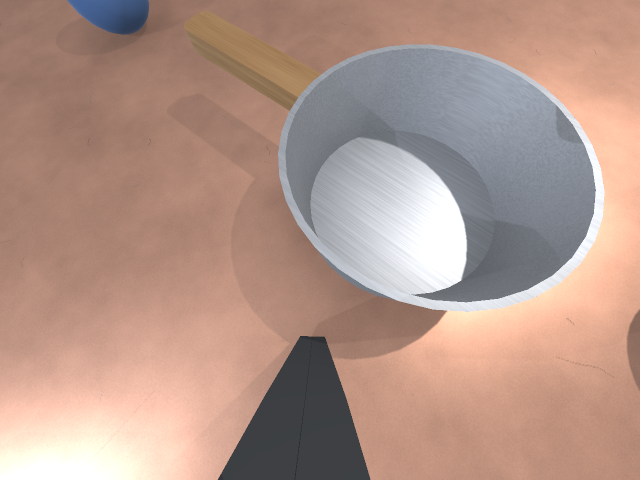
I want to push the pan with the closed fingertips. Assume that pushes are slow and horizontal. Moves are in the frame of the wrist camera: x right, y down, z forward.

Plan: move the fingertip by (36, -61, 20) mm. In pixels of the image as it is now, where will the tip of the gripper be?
(369, 235)

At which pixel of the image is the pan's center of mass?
(400, 184)

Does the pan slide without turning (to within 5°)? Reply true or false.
true

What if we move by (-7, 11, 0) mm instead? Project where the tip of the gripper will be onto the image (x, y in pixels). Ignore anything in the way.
(300, 361)
